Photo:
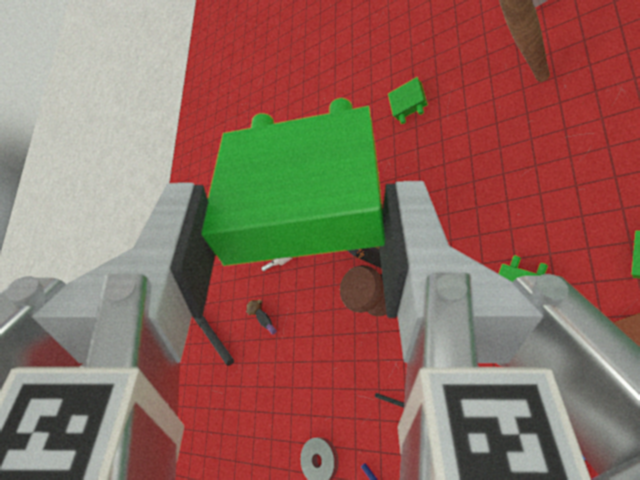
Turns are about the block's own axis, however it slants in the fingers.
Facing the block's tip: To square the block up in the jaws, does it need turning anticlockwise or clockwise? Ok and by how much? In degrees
anticlockwise, 11.8 degrees
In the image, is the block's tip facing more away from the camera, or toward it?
away
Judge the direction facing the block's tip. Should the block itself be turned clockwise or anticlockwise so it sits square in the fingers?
anticlockwise
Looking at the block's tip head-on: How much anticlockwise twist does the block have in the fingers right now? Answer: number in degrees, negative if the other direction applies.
-11.8
